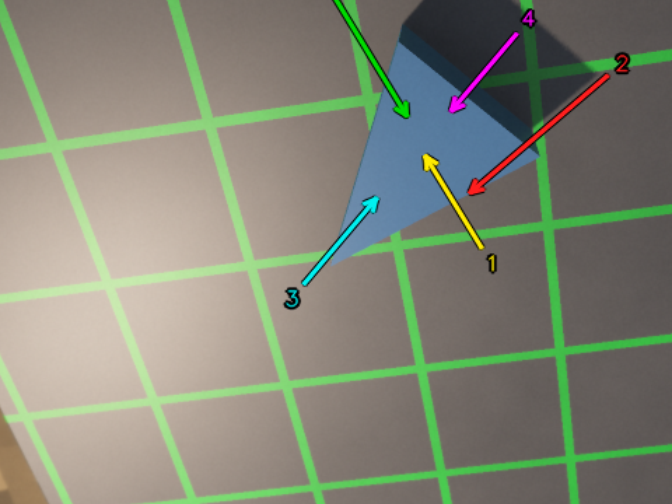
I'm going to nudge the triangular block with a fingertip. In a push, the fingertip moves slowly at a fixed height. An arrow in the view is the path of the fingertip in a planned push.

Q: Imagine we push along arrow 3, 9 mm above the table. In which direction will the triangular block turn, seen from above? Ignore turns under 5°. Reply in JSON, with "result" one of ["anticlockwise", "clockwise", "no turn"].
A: {"result": "no turn"}
